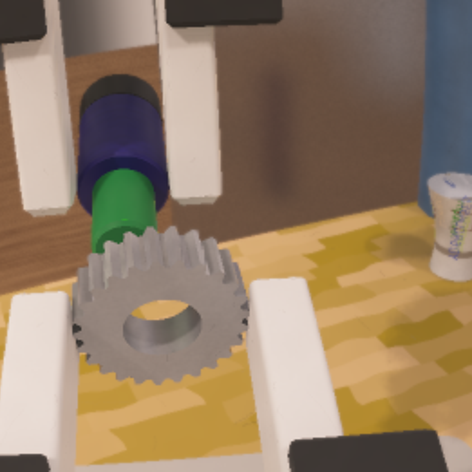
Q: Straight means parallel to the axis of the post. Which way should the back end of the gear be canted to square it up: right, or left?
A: It should be canted left.

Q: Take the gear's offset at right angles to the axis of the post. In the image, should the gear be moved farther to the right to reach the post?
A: No

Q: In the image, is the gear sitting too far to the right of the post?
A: Yes
